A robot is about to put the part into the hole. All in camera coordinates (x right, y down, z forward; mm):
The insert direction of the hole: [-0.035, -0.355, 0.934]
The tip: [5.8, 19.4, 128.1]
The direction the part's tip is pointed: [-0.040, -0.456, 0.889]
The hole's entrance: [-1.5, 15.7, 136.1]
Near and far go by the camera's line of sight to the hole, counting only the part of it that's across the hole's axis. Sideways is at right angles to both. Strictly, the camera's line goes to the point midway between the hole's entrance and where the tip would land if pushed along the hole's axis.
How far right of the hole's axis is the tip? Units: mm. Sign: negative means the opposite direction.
6.9

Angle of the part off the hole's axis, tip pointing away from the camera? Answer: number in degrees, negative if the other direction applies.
-6

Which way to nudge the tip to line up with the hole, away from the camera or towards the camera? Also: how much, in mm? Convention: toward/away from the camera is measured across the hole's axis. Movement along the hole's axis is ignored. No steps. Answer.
towards, 1.3 mm
